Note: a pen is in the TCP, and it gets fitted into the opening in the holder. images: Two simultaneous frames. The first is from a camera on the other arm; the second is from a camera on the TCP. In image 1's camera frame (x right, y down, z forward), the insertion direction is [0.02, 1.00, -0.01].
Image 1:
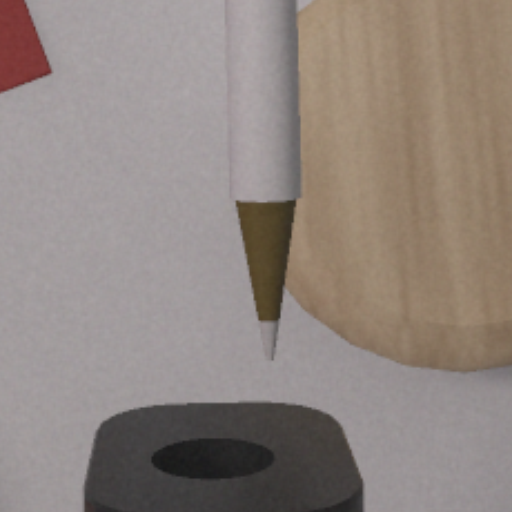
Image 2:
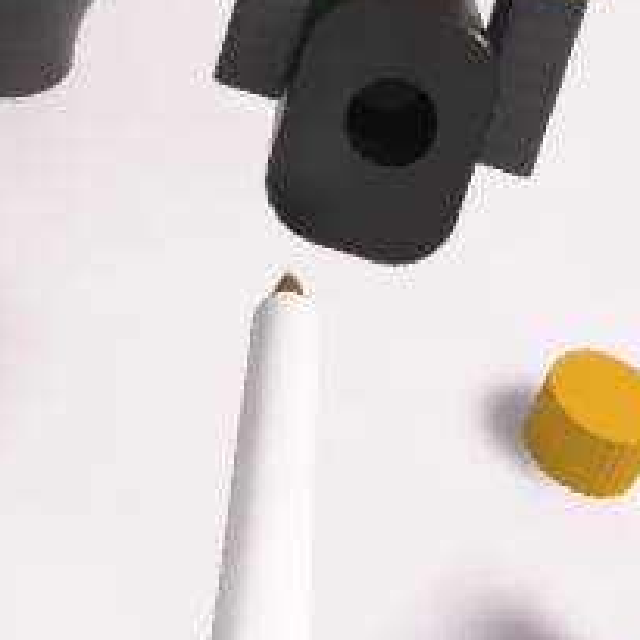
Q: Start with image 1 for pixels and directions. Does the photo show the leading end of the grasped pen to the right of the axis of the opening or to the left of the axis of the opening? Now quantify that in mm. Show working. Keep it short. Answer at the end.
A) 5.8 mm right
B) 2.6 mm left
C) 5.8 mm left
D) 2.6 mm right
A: Leading end at [269, 360], opening at [212, 457]
Gap along the axis ≈ 3.5 mm
Pushed straight in, it lands at [270, 392]
Its miss has a component of 59.1 px right
Scale that way ≈ 10.13 px/mm
Offset = 59.1 / 10.13 = 5.8 mm
Answer: A

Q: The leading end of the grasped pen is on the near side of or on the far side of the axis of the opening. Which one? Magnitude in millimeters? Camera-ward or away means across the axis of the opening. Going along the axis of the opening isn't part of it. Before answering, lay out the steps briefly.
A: Image 1: leading end at [269, 360], opening at [212, 457]
Image 2: leading end at [290, 270], opening at [391, 123]
Let g be the gap along the axis, d the offset away from image 1's camera, and s the offset to the right in image 1
s ≈ 5.8 mm
In image 1 it looks 9.7 mm out along the axis: 0.95 g + 0.31 d - 0.01 s = 9.7
In image 2 it looks 16.7 mm out along the axis: 0.27 g + 0.88 d - 0.4 s = 16.7
Solving: g = 3.6 mm, d = 20.5 mm
Answer: Far side, 20.5 mm

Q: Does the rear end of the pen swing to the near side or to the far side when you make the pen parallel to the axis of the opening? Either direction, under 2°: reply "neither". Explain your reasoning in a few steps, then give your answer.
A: If it were straight, the pen would be seen about 76° from end-on
It's seen about 76° from end-on
Its rear end leans 76 - 76 = 0°
Answer: neither
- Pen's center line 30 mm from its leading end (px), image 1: [262, 78]
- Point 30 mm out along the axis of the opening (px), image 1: [204, 128]
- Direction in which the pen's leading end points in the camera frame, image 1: [0.02, 1.00, -0.01]
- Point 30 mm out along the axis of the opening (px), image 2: [398, 200]
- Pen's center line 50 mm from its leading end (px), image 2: [275, 454]
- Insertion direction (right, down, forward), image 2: [0.10, -0.13, 0.99]
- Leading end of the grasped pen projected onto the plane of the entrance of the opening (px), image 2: [290, 260]

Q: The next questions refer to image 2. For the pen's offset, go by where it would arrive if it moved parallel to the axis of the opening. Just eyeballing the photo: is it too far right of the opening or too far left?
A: It's too far left.
